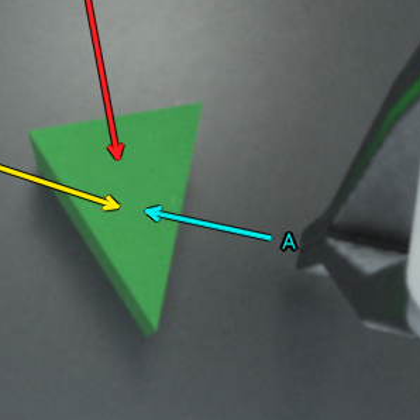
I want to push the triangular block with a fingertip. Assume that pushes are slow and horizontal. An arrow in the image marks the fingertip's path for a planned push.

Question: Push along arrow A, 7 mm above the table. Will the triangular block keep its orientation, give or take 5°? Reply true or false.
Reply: true
